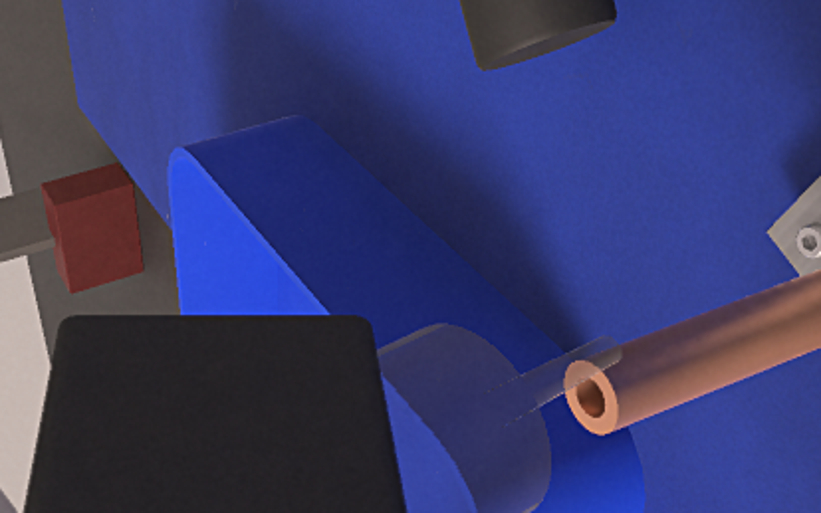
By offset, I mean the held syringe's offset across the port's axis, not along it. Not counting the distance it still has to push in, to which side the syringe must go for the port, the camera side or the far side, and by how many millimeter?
To the far side, 7 mm.
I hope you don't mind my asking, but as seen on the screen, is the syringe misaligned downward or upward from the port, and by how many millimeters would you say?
Upward, 4 mm
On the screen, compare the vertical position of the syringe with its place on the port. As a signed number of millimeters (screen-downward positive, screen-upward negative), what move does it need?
+4 mm
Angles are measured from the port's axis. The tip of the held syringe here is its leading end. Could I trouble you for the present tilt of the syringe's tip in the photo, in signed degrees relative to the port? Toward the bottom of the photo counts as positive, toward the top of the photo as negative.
-6°
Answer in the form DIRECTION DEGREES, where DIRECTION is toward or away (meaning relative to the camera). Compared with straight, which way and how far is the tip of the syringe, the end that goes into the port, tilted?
away 8
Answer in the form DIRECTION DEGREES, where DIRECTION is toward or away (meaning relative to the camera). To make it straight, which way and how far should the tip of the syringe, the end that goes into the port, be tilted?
toward 8
